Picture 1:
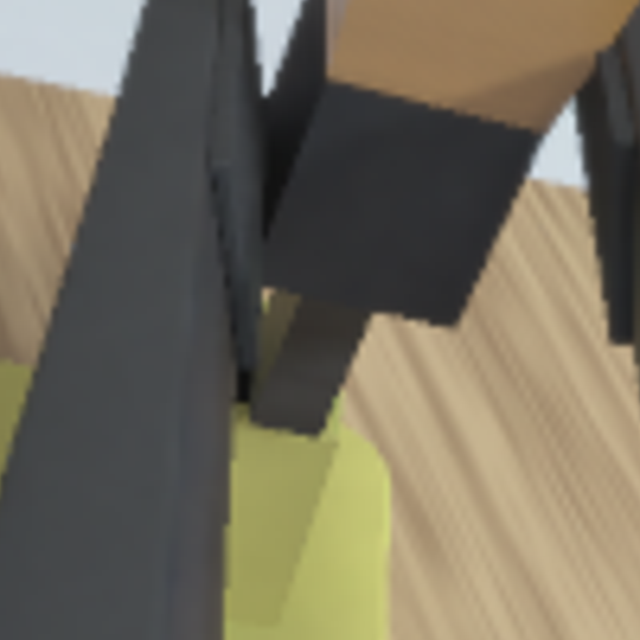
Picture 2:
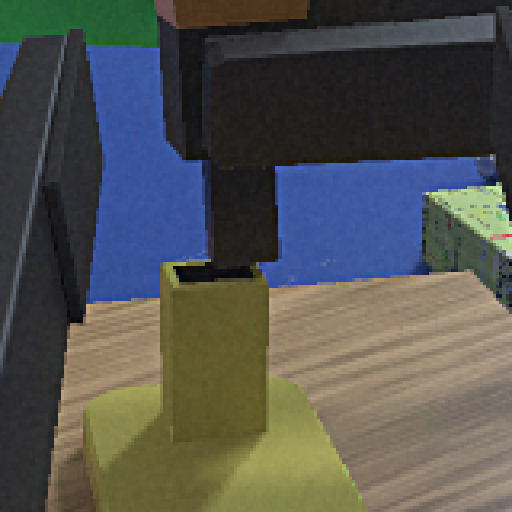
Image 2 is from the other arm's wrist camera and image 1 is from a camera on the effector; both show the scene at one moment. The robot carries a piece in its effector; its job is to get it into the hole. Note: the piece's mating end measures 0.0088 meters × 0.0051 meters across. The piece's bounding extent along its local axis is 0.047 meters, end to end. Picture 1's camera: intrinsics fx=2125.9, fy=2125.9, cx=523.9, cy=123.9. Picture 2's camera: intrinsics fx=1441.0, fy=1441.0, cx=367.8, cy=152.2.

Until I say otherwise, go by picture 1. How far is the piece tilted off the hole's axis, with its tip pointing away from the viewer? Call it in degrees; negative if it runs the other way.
-3
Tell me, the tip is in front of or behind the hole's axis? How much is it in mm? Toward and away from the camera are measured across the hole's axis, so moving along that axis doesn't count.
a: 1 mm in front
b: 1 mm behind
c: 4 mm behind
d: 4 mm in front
d
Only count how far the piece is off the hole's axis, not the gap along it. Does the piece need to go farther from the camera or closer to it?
Farther from the camera, by 4 mm.
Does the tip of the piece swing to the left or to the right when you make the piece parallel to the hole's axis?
right
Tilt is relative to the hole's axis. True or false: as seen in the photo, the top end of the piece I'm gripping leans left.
False
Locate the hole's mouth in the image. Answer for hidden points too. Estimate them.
(282, 360)
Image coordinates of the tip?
(284, 390)
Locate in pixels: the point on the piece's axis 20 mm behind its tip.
(370, 180)
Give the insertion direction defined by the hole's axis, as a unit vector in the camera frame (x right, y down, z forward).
[-0.27, 0.76, 0.59]
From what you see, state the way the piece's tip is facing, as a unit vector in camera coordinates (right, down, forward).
[-0.35, 0.76, 0.55]
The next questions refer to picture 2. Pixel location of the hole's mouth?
(213, 271)
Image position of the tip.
(243, 260)
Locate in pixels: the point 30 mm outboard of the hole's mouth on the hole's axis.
(212, 52)
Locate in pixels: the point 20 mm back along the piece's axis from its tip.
(235, 114)
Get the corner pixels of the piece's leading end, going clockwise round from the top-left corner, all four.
(209, 258), (269, 251), (278, 261), (216, 269)
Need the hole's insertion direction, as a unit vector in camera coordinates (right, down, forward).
[-0.03, 0.95, 0.30]
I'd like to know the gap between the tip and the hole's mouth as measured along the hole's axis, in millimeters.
1 mm
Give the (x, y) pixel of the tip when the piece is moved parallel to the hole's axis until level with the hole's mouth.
(243, 268)
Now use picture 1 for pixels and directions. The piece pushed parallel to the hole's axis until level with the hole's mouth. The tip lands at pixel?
(281, 401)
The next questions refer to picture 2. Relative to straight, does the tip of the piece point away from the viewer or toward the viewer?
toward
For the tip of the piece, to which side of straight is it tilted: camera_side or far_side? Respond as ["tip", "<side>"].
["tip", "camera_side"]
